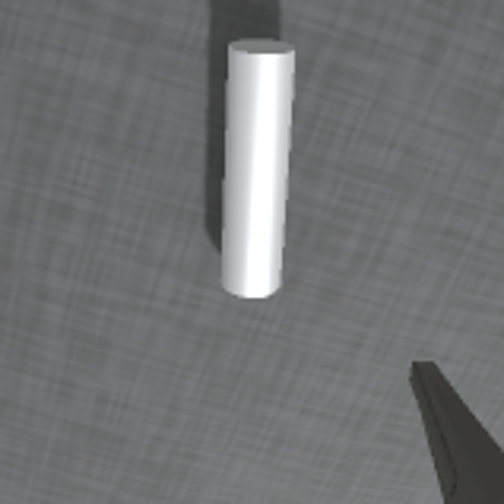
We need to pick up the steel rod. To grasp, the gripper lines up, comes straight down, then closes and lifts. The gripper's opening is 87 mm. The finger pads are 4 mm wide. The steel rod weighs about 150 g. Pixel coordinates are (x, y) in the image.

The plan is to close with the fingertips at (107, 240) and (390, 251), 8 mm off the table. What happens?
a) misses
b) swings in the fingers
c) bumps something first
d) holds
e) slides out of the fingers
d
